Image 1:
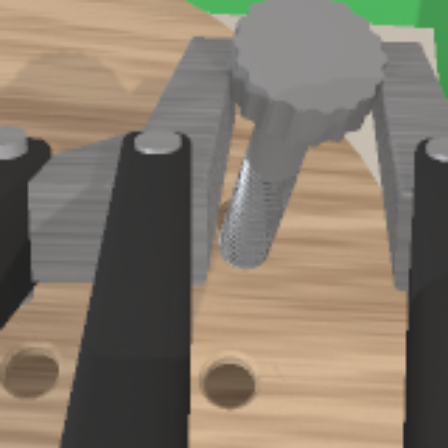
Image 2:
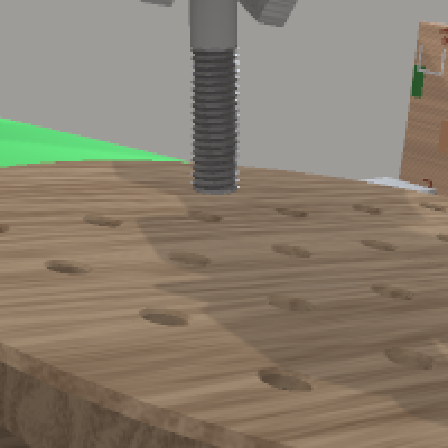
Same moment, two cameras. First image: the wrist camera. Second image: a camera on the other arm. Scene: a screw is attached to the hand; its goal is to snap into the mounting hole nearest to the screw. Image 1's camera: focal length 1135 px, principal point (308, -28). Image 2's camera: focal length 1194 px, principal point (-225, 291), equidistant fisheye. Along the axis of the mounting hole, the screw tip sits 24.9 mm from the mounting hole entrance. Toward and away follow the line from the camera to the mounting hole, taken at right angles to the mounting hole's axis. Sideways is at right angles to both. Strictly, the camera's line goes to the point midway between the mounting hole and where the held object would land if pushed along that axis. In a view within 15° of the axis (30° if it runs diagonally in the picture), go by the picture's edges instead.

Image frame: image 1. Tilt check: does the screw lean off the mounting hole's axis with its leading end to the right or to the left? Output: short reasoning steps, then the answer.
Leading end at (243, 247)
30 mm back along its center line: (283, 129)
If it were straight, that would be at (254, 120)
The difference has a component of 30.1 px to the right
At about 7.6 px/mm, that's 30.1 / 7.6 = 4.0 mm
Its rear end leans asin(4.0 / 30) = 8° that way, so its leading end points to the left
So: Left
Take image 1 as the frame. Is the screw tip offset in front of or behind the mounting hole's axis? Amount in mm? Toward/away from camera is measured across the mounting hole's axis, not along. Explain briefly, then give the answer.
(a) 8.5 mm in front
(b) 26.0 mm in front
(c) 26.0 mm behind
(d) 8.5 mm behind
Image 1: leading end at (243, 247), mounting hole at (230, 379)
Image 2: leading end at (215, 189), mounting hole at (166, 316)
Let g be the gap along the axis, d the offset away from image 1's camera, and s the offset to the right in image 1
s ≈ 0.3 mm
In image 1 it looks 18.7 mm out along the axis: 0.45 g + 0.89 d = 18.7
In image 2 it looks 21.9 mm out along the axis: 0.96 g - 0.22 d - 0.19 s = 21.9
Solving: g = 24.8 mm, d = 8.5 mm
So: d
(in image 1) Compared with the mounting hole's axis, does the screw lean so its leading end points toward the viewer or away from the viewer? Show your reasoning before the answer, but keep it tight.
Leading end at (243, 247)
30 mm back along its center line: (283, 129)
If it were straight, that would be at (254, 120)
The difference has a component of 5.3 px toward the viewer
At about 5.96 px/mm, that's 5.3 / 5.96 = 0.9 mm
Its rear end leans asin(0.9 / 30) = 2° that way, so its leading end points away from the viewer
So: Away
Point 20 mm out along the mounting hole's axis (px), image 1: (235, 314)
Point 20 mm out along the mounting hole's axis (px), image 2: (181, 205)
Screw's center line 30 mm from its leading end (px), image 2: (213, 6)
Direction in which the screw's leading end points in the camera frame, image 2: [0.09, 0.95, 0.31]
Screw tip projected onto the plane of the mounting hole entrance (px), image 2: (194, 332)
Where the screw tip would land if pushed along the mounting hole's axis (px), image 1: (235, 331)
